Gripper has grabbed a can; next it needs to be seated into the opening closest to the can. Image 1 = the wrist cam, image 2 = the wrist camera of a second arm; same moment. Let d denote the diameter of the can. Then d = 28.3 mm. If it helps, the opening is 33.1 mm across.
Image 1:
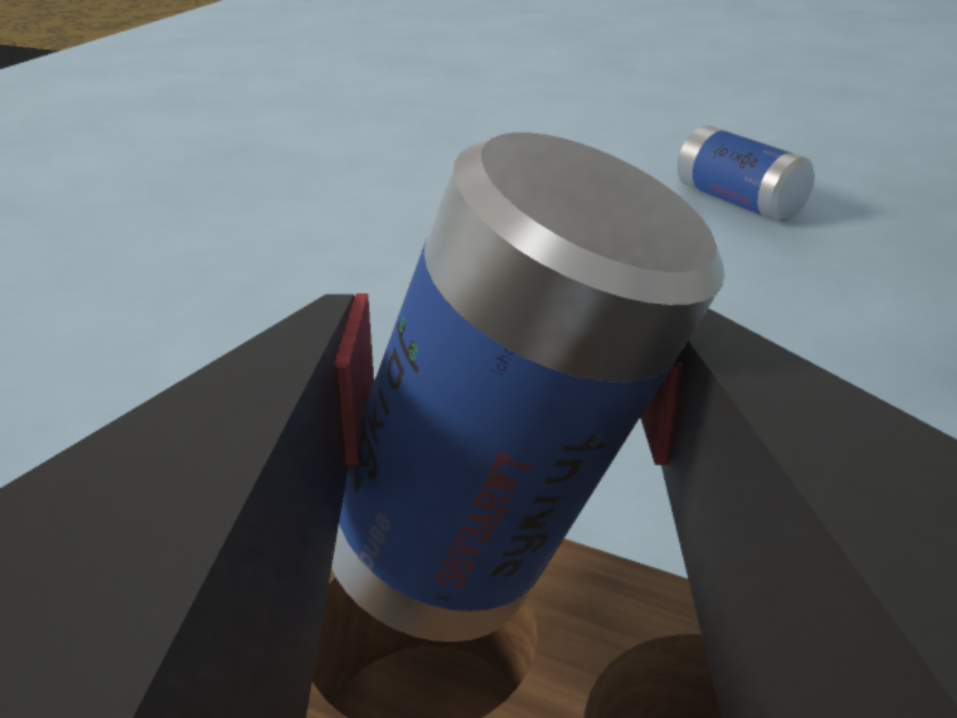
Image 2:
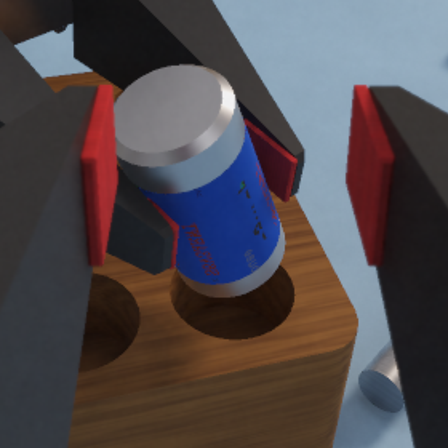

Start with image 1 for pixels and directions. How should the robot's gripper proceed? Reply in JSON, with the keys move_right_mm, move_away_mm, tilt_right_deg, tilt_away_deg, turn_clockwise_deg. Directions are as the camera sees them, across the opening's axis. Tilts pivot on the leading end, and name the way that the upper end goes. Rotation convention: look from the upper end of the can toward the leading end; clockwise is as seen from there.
{"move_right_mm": -1.1, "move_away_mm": 0.1, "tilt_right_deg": -19, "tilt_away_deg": 6, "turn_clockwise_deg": 0}
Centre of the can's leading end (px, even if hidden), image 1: (425, 555)
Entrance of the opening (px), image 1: (421, 628)
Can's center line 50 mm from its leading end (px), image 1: (577, 243)
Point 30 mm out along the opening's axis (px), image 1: (411, 466)
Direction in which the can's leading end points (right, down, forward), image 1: [-0.34, 0.75, 0.57]
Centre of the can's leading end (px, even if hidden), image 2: (231, 252)
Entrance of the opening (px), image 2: (232, 290)
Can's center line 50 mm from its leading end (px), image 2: (173, 124)
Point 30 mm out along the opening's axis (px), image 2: (238, 206)
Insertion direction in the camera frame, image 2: [-0.03, 0.77, 0.63]
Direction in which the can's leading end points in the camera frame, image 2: [0.27, 0.63, 0.73]
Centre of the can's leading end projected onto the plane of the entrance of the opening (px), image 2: (229, 292)
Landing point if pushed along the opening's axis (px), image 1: (428, 628)
